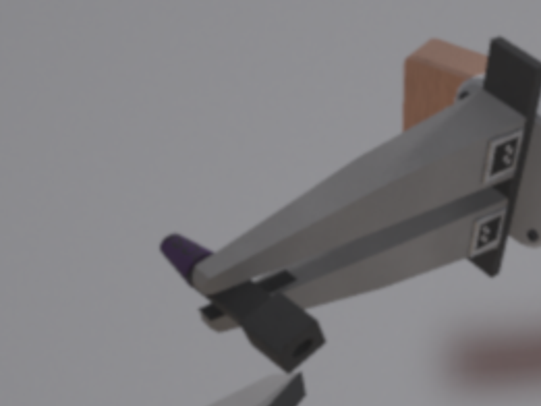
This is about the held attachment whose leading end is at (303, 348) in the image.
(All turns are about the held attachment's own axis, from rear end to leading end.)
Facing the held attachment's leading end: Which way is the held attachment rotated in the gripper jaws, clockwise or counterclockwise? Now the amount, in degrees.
14.1° counterclockwise
